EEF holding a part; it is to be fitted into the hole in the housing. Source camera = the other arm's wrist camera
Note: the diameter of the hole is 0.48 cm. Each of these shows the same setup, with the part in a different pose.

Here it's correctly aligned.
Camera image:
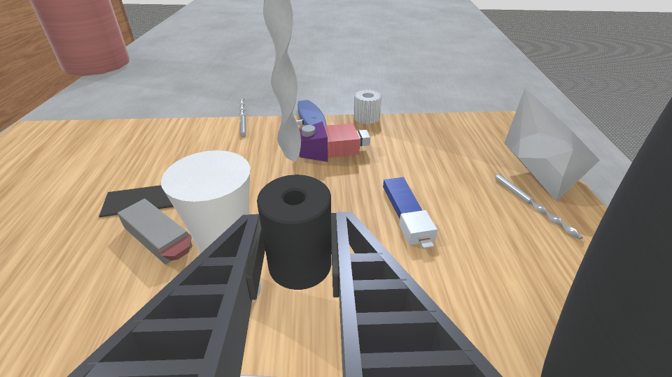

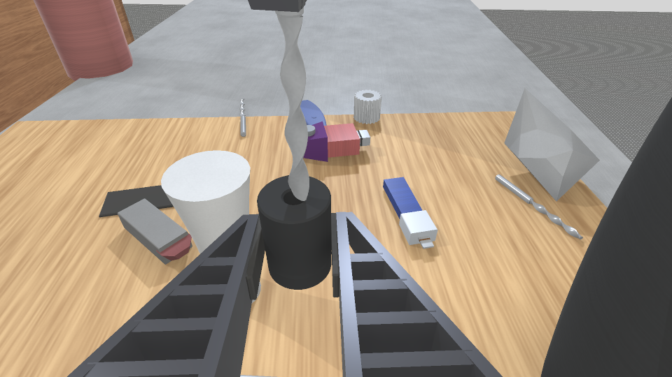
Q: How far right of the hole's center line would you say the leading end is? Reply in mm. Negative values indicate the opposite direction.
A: +1.2
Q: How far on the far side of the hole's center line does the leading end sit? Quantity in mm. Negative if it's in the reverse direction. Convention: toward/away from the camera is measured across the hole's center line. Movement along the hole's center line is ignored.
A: -0.4
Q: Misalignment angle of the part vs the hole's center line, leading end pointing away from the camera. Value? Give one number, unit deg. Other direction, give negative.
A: -4
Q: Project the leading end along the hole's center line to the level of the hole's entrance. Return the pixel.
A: [299, 197]
